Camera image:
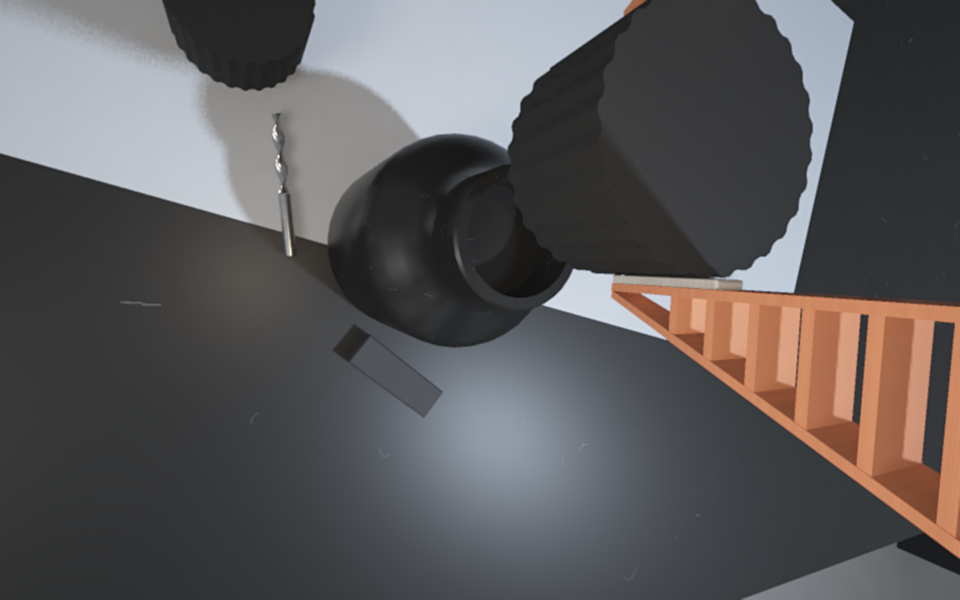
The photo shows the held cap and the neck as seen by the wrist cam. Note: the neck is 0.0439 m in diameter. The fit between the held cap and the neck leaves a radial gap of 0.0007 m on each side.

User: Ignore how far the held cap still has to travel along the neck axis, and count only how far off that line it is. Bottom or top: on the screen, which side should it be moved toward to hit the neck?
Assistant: bottom

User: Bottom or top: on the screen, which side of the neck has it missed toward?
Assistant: top

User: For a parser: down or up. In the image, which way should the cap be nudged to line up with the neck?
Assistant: down

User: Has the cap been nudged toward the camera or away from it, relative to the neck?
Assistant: Away from it

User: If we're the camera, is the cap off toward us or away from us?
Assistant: away from us

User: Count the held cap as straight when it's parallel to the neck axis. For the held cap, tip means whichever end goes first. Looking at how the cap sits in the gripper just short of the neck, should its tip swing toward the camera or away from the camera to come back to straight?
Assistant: Its tip should swing 3.6° toward the camera.
